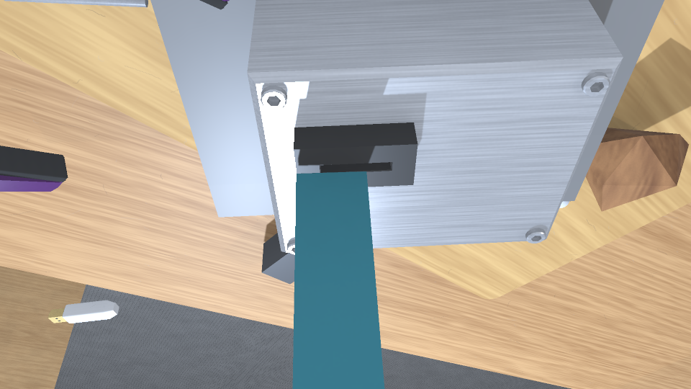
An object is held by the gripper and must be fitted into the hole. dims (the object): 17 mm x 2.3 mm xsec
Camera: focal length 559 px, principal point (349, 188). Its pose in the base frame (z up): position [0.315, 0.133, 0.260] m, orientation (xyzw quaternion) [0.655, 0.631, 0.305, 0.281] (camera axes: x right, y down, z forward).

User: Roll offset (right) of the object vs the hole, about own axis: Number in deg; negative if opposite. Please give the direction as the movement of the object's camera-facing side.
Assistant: 1
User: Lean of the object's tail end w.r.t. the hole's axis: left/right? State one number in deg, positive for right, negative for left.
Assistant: 0
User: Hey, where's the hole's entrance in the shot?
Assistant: (356, 168)
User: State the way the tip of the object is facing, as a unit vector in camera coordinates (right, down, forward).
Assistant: [-0.05, -0.79, 0.61]
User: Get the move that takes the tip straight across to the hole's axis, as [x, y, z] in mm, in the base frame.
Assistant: [0.2, 6.1, 0.0]
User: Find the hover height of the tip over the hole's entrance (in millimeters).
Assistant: 2.0
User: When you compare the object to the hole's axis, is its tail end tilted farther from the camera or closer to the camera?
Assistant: Farther
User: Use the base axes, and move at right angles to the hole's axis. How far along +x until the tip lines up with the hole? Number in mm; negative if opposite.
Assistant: 0.2
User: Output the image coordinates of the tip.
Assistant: (331, 174)
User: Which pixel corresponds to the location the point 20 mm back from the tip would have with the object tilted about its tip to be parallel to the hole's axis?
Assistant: (333, 242)
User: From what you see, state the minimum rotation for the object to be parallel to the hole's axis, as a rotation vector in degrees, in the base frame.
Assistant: [0, -3, 0]
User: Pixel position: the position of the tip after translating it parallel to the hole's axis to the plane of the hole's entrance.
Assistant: (331, 168)
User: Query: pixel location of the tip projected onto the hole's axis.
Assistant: (356, 174)
